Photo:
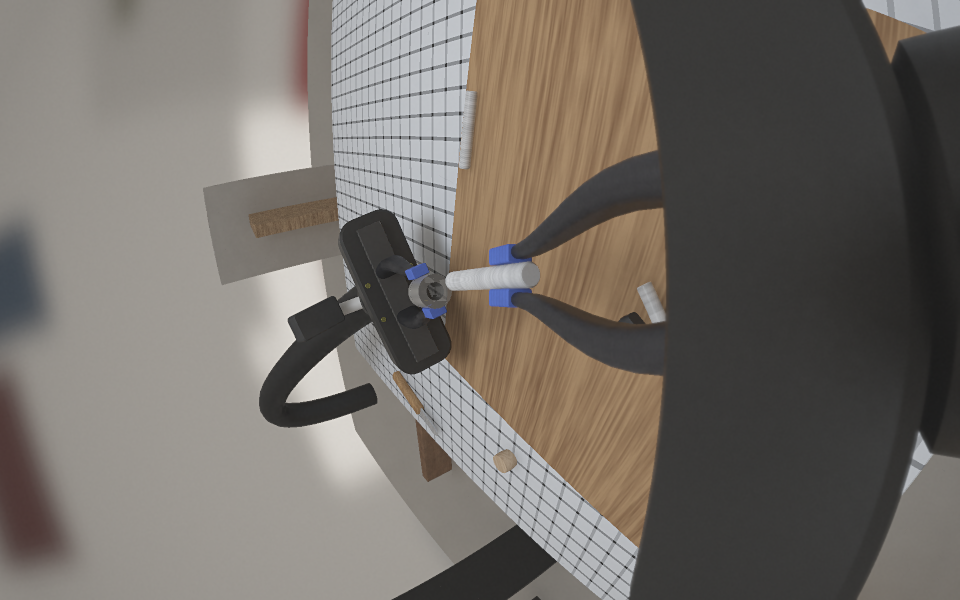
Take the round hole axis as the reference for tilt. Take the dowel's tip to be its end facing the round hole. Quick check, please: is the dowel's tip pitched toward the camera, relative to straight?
Yes

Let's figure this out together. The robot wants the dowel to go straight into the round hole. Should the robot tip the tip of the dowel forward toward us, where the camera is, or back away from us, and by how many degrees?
Back away from us, 5 degrees.

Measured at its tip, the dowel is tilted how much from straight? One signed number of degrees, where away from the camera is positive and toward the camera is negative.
-5°

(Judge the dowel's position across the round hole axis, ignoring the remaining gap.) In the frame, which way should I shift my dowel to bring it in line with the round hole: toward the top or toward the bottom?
bottom

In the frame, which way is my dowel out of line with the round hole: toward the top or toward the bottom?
top

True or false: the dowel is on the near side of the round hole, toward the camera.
False

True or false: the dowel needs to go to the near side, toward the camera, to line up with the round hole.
True

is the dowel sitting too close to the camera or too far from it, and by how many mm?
too far from the camera, 2.0 mm
